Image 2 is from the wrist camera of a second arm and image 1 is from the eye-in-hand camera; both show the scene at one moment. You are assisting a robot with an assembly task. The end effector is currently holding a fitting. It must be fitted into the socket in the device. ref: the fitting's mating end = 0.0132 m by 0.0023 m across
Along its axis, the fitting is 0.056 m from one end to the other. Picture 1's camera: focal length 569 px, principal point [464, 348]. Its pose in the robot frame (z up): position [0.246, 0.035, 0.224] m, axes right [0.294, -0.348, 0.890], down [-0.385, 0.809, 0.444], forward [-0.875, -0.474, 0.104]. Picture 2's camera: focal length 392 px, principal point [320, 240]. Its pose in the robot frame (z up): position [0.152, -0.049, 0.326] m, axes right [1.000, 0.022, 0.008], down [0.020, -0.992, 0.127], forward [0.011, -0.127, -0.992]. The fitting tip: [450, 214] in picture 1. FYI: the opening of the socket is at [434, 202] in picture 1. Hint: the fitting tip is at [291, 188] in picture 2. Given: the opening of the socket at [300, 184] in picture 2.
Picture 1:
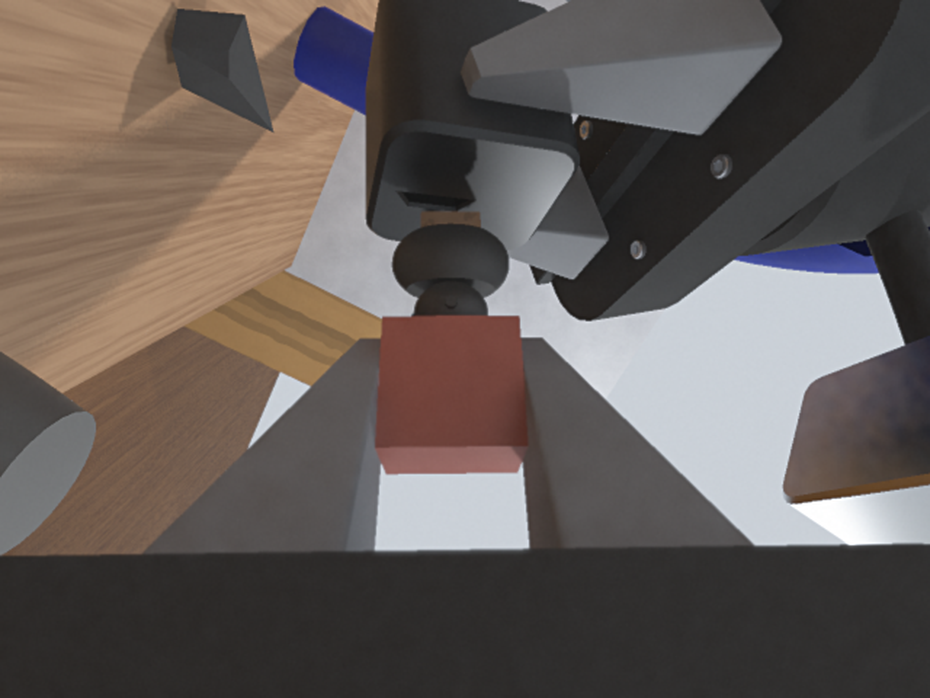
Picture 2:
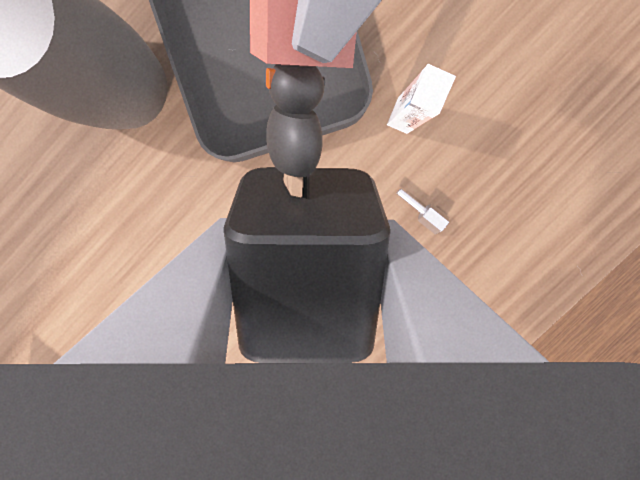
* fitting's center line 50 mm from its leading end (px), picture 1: [451, 429]
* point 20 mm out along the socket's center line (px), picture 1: [439, 283]
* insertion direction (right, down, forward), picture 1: [-0.07, -0.92, 0.38]
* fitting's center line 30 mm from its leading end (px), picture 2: [296, 64]
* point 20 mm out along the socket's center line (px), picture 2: [300, 110]
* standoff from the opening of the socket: 1 mm
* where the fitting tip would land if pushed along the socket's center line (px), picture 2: [291, 191]
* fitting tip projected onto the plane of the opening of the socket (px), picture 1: [450, 211]
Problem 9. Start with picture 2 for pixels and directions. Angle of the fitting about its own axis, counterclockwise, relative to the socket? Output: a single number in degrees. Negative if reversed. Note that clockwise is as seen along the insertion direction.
14
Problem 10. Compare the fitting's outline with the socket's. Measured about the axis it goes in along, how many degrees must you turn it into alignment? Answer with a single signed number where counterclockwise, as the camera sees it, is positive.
-14 degrees
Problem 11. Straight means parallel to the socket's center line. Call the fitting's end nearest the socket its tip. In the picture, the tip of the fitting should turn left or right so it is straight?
right
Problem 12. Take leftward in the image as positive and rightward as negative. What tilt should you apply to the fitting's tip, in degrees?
-3°
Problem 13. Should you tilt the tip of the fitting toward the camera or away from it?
away
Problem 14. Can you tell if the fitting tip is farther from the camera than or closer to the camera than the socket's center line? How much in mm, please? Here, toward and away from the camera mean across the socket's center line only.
closer, 4 mm
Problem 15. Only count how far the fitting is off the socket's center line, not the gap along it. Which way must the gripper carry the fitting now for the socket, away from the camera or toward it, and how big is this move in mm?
Away from the camera, 4 mm.
